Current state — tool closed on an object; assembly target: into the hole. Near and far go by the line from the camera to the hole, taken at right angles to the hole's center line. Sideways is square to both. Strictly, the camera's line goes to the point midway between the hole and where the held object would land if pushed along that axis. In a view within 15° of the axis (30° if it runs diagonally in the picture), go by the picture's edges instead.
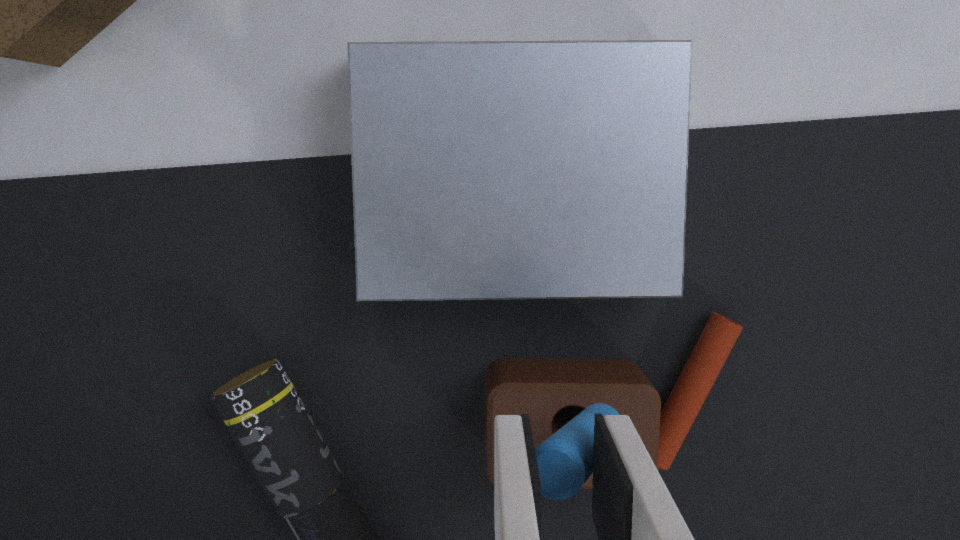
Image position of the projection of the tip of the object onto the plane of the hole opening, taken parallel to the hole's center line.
x=595, y=410
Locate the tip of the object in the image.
x=601, y=424
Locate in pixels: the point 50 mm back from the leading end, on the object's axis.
x=560, y=465
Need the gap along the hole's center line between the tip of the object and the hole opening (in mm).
10 mm
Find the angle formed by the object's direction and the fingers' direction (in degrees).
22°
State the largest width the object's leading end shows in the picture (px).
33 px
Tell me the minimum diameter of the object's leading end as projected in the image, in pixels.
31 px
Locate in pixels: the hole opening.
x=572, y=426
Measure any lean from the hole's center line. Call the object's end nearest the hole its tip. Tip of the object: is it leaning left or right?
Right.
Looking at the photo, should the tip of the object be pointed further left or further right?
It should be pointed further left.
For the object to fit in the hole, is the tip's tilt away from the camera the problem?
Yes
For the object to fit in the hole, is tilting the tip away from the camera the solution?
No
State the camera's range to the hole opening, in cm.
20.8 cm
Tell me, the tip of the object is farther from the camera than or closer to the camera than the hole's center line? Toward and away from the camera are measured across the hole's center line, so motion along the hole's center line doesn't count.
Closer
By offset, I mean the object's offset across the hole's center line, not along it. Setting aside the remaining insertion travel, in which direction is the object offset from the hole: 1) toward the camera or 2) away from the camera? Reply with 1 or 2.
1
